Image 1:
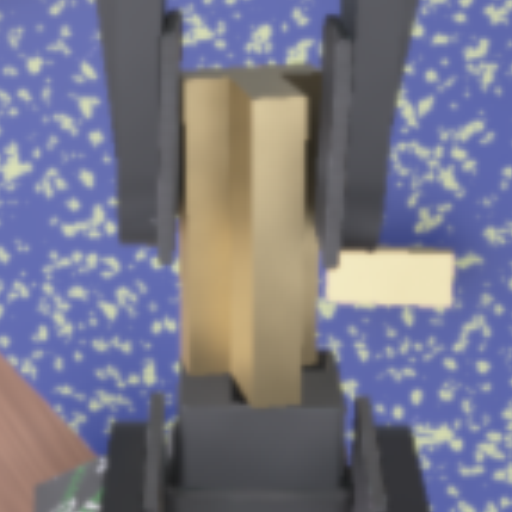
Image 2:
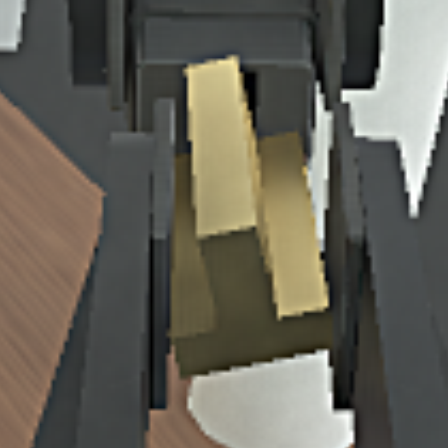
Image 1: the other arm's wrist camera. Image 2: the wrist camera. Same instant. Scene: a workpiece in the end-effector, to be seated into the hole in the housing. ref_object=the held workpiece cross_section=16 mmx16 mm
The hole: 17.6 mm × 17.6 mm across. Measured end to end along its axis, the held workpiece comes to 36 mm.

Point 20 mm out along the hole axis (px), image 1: (264,217)

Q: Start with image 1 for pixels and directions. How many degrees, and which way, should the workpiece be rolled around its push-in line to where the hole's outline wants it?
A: 13° clockwise.

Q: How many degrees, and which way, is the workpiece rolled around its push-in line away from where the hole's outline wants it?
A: 13° counterclockwise.

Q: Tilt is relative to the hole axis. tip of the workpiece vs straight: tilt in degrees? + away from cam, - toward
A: +2°

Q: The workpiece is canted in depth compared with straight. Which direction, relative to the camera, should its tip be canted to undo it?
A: Toward the camera
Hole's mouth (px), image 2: (224,137)
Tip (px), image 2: (225,123)

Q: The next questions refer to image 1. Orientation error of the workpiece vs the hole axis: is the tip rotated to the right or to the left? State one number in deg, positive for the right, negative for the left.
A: 1

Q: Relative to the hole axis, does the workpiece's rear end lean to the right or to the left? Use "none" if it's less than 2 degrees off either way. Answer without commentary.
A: none
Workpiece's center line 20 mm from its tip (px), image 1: (260,220)
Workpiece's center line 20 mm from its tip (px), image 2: (234,213)

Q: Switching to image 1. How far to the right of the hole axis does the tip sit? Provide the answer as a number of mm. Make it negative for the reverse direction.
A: 0
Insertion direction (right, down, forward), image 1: [-0.02, 0.91, 0.42]
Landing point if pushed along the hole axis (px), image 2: (225,121)

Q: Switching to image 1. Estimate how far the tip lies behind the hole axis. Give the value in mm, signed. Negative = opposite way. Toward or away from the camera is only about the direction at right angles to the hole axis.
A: -2
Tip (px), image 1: (259,379)
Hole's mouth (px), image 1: (260,376)
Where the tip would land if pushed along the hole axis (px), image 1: (259,382)

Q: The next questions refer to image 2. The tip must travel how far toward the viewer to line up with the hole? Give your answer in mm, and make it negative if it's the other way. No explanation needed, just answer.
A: -2

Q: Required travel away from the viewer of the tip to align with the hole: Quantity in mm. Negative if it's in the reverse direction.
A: 2
